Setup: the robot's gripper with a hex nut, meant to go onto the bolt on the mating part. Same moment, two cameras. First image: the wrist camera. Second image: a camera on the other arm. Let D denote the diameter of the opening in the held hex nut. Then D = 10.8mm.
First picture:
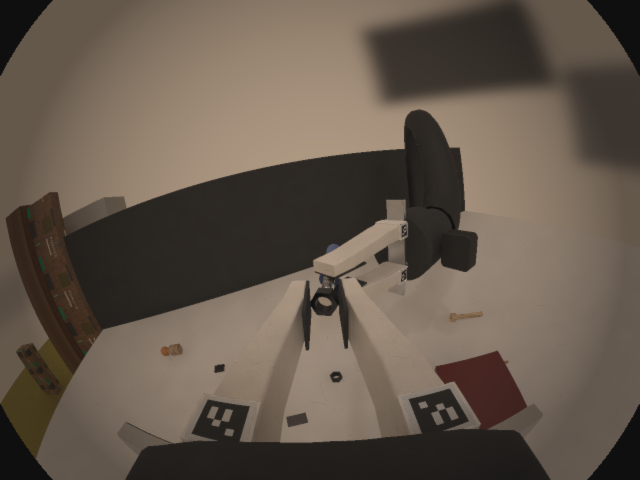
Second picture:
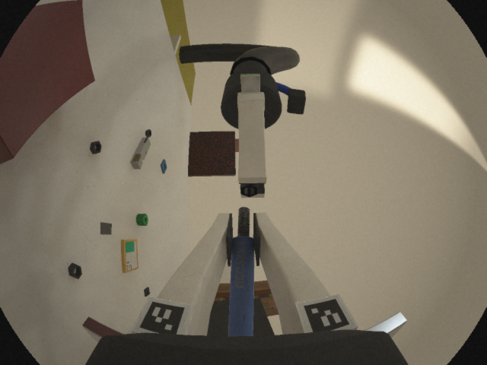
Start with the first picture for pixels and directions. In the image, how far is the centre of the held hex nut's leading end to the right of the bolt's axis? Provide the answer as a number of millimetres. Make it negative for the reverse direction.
0
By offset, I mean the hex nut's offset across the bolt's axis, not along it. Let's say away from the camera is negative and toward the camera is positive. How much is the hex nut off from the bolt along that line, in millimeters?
+4 mm
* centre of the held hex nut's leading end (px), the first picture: x=326, y=298
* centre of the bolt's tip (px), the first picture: x=326, y=292
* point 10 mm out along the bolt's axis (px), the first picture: x=325, y=299
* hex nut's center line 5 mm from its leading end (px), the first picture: x=324, y=302
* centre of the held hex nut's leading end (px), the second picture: x=249, y=191
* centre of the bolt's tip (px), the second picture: x=244, y=209
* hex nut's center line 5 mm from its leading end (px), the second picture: x=249, y=187
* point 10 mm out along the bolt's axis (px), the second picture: x=244, y=199
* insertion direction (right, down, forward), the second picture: [-0.03, 0.82, -0.58]
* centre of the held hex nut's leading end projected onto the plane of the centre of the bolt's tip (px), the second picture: x=249, y=208
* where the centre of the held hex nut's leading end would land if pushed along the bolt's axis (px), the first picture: x=328, y=287
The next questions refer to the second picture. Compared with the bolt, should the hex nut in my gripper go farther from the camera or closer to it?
It should go farther from the camera.
